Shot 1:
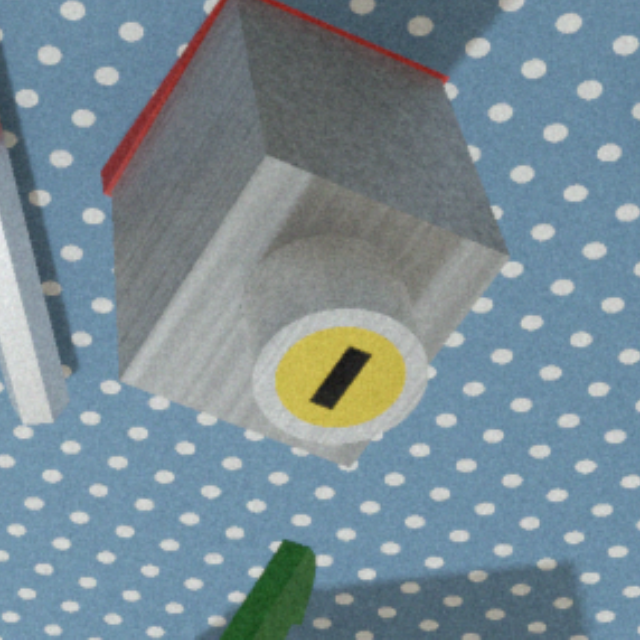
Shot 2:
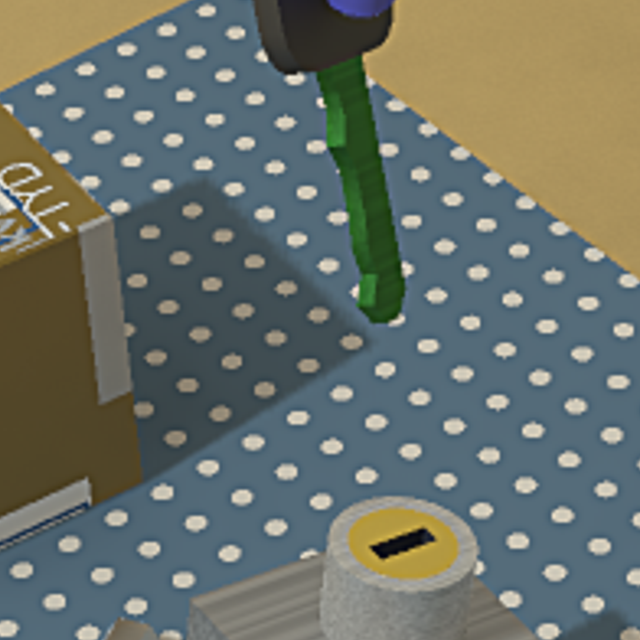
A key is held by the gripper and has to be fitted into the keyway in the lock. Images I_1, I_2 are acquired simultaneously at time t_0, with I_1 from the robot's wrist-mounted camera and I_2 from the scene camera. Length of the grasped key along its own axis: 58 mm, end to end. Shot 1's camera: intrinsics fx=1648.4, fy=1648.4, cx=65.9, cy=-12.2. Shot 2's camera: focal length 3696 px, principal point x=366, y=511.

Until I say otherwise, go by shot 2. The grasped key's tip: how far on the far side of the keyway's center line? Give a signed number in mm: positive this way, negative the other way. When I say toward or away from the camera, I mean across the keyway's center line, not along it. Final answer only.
6.5

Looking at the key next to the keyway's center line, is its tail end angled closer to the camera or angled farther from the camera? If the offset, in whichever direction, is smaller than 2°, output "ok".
farther

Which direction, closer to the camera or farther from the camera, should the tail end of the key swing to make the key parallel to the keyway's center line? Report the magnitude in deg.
closer, 23.9°

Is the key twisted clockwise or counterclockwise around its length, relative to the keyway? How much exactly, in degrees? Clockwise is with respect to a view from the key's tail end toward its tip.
counterclockwise, 25.9°
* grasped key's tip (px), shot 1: x=303, y=564
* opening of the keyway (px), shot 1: x=340, y=378
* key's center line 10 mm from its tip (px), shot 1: x=266, y=625
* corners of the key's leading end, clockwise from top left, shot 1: x=291, y=549, x=317, y=557, x=314, y=580, x=289, y=572
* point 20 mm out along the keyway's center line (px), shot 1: x=370, y=518
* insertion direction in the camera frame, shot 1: [0.00, -0.47, 0.88]
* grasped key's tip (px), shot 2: x=386, y=320
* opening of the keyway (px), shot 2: x=403, y=543
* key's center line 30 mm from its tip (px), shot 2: x=339, y=79
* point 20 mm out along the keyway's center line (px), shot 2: x=420, y=417
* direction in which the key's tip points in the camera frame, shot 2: [0.19, 0.95, 0.24]
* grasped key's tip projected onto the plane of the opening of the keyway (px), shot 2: x=362, y=506
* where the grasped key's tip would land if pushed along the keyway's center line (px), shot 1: x=268, y=352

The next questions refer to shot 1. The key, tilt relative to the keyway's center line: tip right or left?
right

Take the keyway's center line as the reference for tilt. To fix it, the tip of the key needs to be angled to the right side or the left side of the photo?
It needs to be angled to the left side.

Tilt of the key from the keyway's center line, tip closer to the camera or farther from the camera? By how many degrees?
farther, 19.5°

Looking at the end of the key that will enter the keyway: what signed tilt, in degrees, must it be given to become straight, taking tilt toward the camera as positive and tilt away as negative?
19.5°
